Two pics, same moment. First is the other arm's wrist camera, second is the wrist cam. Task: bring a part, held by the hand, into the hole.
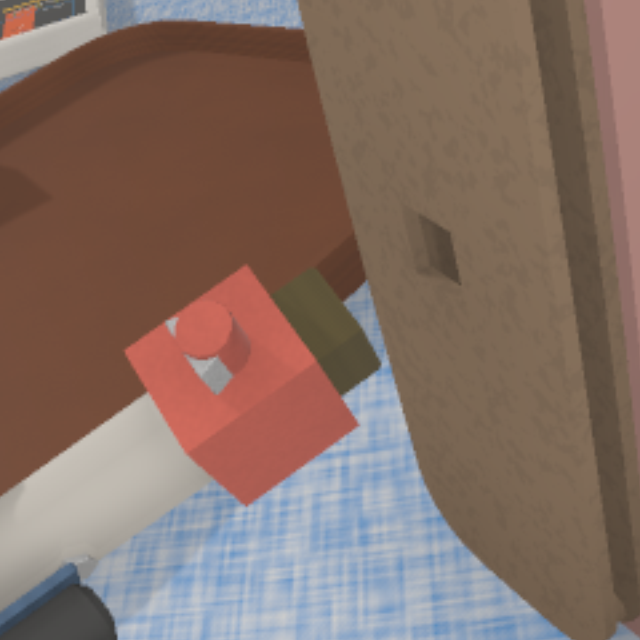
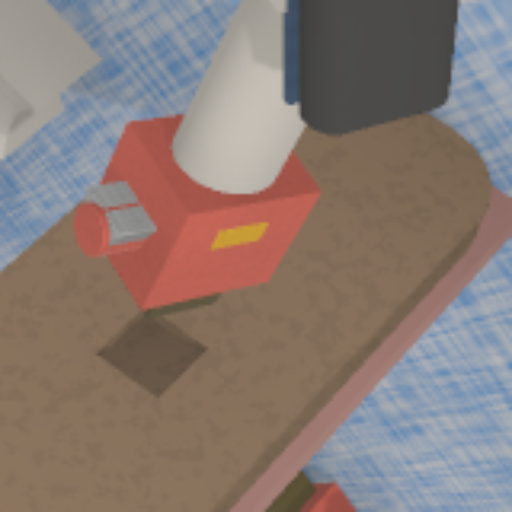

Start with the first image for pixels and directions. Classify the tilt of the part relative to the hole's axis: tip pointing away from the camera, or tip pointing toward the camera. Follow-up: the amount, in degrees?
Toward, 14°

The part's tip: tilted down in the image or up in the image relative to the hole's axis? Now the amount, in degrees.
Up, 7°

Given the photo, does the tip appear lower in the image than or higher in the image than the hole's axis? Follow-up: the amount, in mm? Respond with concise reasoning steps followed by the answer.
Tip at (348, 316), hole at (432, 253)
Gap along the axis ≈ 11.4 mm
Pushed straight in, it lands at (439, 266)
Its miss has a component of 15.2 px down in the image
Scale that way ≈ 9.56 px/mm
Offset = 15.2 / 9.56 = 1.6 mm
So: Lower, 1.6 mm

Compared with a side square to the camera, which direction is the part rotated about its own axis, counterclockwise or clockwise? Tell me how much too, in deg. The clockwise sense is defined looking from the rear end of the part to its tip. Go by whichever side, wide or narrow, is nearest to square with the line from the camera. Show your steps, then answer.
Across its tip, its midline runs from (326, 287) to (372, 346)
Square to the camera, that would run from (324, 281) to (374, 351)
So it's rolled about 30° counterclockwise
So: Counterclockwise, 30°

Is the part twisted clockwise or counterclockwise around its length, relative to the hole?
Clockwise

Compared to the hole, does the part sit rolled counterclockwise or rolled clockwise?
Clockwise
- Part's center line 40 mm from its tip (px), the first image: (32, 540)
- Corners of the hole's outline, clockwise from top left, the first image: (399, 201), (450, 232), (465, 306), (416, 272)
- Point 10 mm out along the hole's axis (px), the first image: (352, 296)
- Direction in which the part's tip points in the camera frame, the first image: [0.79, -0.56, 0.27]
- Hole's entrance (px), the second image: (152, 350)
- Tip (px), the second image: (160, 283)
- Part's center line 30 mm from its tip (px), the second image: (262, 88)
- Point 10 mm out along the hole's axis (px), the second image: (159, 301)
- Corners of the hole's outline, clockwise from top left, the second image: (95, 353), (146, 304), (208, 348), (158, 398)
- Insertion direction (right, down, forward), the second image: [-0.17, 0.42, 0.89]
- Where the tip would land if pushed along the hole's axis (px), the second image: (152, 339)
